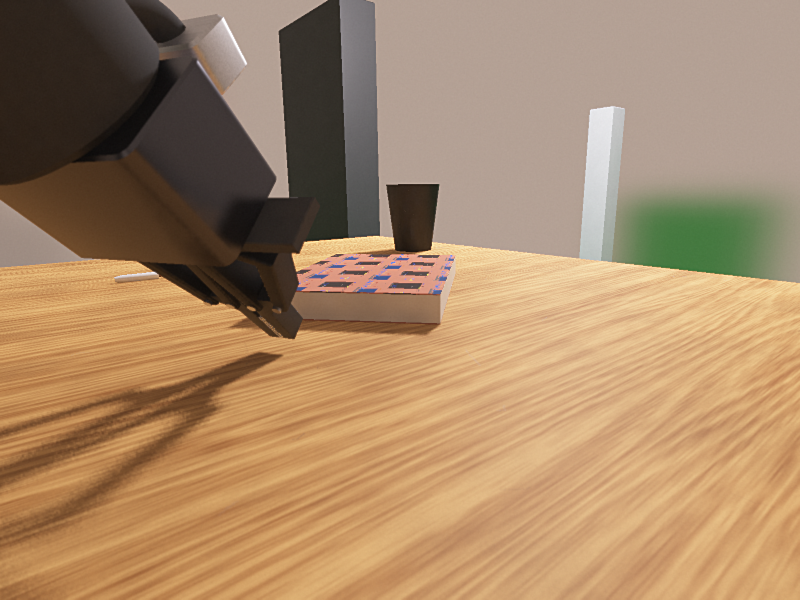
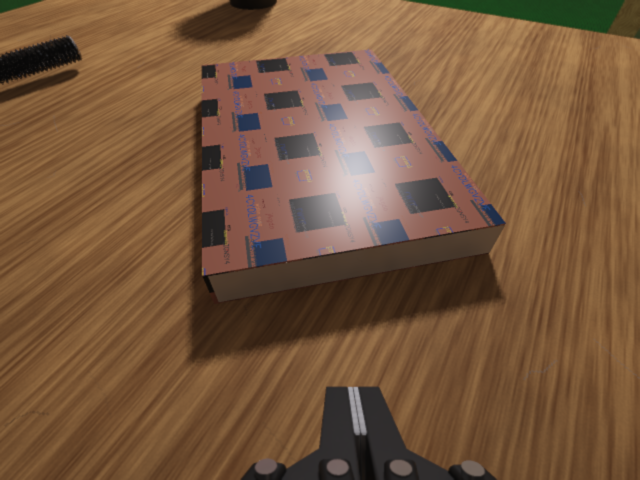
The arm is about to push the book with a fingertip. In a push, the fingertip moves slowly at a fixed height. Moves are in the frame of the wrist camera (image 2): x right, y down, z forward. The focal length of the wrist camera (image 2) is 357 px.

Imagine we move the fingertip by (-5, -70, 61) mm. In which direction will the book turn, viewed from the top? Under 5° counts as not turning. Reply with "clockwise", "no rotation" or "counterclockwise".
no rotation
